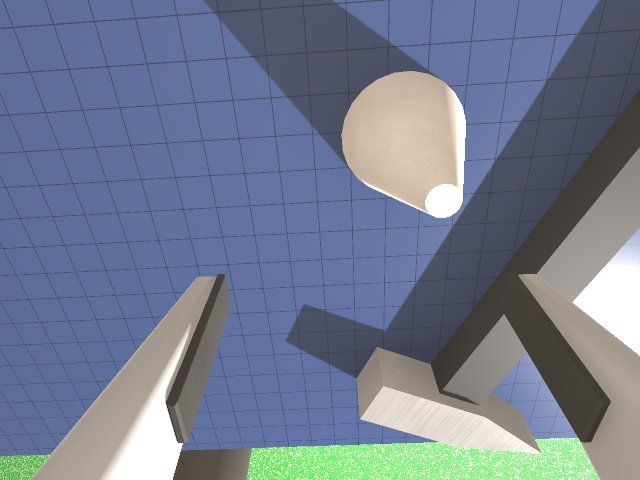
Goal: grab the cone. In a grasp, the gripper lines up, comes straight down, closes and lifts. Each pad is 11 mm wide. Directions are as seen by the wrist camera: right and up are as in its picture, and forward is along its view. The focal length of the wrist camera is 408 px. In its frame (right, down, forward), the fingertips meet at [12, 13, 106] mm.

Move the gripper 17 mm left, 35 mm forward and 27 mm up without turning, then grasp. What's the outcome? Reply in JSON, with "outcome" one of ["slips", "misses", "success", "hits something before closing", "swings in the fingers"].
{"outcome": "hits something before closing"}

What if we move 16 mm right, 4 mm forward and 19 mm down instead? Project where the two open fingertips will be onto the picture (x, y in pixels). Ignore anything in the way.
[291, 358] and [557, 357]

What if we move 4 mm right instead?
[244, 290] and [518, 288]
